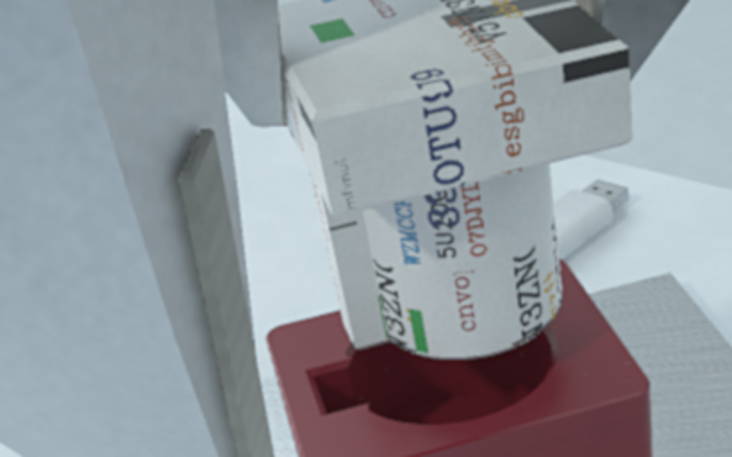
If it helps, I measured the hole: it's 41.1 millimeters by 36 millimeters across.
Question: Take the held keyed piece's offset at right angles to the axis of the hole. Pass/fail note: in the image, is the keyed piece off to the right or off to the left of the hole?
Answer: Off to the right

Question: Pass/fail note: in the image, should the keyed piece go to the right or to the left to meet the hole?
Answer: To the left

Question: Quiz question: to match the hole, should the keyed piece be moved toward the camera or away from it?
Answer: Toward it

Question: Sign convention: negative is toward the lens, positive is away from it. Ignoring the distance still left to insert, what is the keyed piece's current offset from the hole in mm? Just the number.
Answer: 1.8
